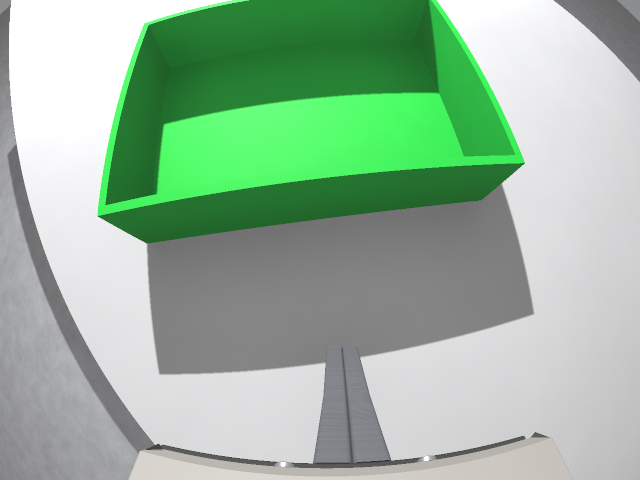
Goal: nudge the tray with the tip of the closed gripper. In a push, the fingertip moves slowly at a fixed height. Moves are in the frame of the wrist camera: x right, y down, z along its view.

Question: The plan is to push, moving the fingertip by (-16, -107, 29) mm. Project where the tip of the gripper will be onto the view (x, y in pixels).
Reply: (305, 118)

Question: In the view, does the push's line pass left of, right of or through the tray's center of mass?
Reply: Through it

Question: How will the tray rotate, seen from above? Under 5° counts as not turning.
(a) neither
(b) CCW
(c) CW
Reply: a
